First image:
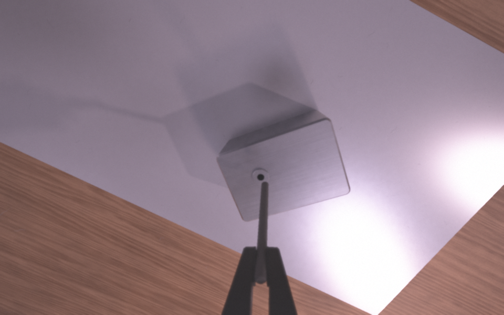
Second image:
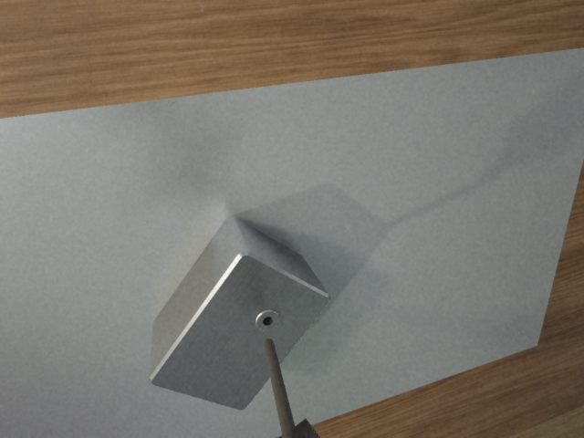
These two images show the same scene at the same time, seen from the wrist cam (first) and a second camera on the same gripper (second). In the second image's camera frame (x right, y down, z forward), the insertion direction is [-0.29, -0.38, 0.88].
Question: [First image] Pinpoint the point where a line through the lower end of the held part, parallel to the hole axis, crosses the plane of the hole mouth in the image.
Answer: (265, 176)

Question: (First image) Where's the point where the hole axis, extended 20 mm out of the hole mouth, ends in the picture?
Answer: (258, 190)

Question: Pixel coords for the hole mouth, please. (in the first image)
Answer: (260, 177)

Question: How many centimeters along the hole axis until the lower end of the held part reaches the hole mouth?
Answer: 1.1 cm

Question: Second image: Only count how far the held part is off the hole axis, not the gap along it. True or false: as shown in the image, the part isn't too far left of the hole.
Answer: False

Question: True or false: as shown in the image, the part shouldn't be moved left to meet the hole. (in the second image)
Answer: True

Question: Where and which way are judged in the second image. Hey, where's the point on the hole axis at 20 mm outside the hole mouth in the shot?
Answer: (279, 350)

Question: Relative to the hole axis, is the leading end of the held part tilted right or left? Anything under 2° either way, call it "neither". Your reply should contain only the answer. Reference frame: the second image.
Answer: right

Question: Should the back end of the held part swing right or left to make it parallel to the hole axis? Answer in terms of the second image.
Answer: right

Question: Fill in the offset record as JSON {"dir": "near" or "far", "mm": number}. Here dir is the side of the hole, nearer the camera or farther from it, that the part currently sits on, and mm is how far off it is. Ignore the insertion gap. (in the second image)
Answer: {"dir": "far", "mm": 1}

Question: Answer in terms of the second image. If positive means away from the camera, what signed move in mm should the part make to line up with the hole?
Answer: -1 mm

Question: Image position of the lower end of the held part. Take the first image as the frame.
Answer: (265, 184)

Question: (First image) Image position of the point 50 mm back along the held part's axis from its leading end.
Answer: (261, 249)

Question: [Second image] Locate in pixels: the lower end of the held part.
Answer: (268, 342)

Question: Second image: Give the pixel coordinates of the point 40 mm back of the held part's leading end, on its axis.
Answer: (284, 410)

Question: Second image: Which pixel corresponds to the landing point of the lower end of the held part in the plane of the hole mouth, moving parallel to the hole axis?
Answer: (262, 325)

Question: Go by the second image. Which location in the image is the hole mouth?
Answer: (267, 321)

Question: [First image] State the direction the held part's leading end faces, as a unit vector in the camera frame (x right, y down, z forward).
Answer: [0.08, -0.47, 0.88]

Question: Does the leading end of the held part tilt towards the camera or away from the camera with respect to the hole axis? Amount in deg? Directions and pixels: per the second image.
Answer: away, 9°

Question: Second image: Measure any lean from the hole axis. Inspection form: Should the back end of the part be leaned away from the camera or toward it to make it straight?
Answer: The back end should be leaned 9° away from the camera.

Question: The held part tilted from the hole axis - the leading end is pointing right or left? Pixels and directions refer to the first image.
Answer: left

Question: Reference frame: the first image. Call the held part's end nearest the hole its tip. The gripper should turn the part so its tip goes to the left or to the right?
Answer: So the tip goes to the right.
